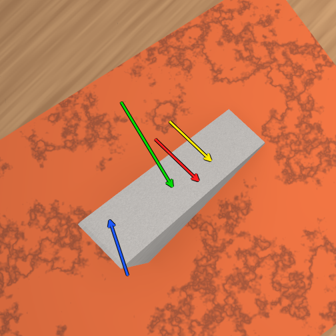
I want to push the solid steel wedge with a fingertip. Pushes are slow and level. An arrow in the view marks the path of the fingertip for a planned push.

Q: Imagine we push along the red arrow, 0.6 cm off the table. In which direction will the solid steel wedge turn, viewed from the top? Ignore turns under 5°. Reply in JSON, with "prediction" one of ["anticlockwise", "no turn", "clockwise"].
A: {"prediction": "clockwise"}
